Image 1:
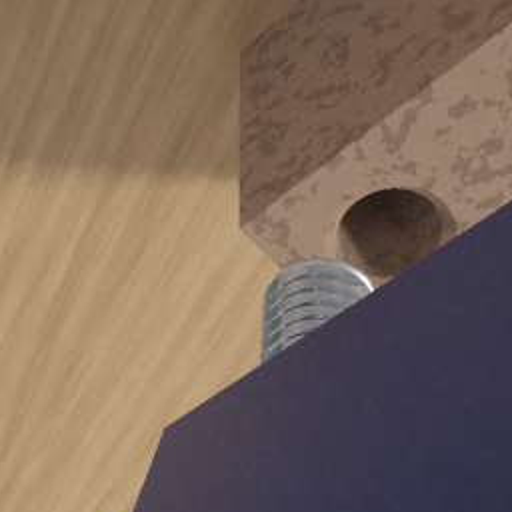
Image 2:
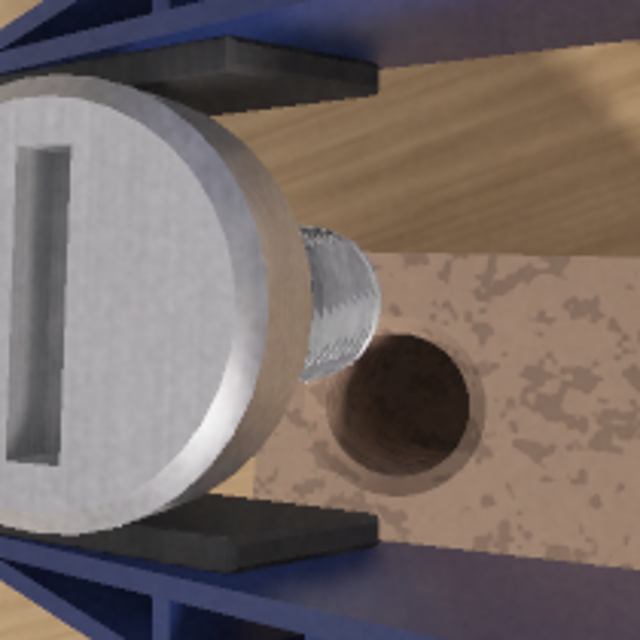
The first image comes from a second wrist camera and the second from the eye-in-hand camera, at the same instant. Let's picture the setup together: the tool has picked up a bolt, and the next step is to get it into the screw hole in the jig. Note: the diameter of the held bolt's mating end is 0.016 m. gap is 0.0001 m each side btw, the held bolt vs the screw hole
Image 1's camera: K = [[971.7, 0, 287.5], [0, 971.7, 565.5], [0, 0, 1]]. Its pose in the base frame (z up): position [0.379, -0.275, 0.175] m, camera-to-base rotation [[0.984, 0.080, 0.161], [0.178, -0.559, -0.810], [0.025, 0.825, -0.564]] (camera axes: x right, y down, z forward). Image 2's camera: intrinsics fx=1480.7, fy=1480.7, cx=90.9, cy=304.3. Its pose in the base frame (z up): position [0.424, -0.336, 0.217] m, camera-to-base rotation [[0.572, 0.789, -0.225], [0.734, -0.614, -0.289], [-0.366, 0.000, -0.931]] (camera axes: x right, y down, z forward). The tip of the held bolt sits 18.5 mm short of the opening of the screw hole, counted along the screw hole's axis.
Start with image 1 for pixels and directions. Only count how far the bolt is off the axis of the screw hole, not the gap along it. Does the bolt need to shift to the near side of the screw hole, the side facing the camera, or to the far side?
far
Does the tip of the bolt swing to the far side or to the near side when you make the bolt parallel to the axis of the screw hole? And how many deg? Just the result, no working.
far side, 2 deg
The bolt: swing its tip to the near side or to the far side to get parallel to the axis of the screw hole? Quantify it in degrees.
far side, 2 deg
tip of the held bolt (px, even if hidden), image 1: (320, 299)
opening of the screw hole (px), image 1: (390, 243)
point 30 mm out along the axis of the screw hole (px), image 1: (409, 384)
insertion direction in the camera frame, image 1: [-0.03, -0.83, 0.56]
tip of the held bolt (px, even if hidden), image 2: (307, 302)
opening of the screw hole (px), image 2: (393, 405)
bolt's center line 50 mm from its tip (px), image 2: (100, 304)
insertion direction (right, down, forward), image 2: [0.37, 0.00, 0.93]
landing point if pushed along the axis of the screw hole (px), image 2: (344, 303)
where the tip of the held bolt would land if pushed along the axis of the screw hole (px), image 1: (314, 216)
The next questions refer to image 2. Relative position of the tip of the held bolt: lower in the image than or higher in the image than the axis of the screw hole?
higher
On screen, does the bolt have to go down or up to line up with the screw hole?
Down
